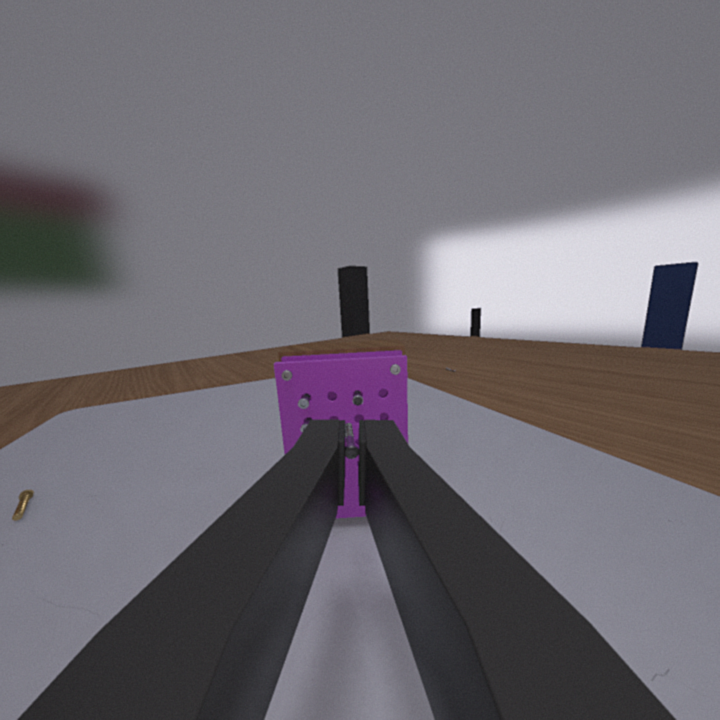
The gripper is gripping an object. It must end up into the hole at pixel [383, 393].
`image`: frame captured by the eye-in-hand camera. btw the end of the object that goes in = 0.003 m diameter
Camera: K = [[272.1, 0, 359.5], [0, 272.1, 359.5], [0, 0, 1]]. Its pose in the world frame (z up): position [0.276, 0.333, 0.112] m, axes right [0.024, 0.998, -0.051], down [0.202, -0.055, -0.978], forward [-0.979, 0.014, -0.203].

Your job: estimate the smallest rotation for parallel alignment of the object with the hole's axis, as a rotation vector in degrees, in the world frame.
[0, 1, -4]
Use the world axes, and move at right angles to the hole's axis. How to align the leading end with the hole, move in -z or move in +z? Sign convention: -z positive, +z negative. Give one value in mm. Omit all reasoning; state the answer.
-6.5
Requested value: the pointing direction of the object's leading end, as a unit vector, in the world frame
[-1.00, -0.07, -0.02]
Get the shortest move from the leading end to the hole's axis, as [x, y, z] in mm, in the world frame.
[0.0, 16.1, 6.5]
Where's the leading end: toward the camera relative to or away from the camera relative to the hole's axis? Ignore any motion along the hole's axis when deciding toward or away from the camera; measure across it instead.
away
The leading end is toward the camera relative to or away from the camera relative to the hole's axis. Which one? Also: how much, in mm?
away, 5.2 mm
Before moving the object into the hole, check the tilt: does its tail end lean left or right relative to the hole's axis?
right
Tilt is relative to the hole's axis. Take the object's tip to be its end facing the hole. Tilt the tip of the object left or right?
Right
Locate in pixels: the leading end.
[348, 426]
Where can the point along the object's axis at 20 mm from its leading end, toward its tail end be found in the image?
[351, 451]
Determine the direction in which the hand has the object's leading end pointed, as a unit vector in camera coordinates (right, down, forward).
[-0.09, -0.18, 0.98]
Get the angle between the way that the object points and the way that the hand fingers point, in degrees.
4.1 deg
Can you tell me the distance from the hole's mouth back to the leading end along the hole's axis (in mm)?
18.1 mm
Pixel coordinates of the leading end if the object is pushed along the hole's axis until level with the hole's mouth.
[349, 408]
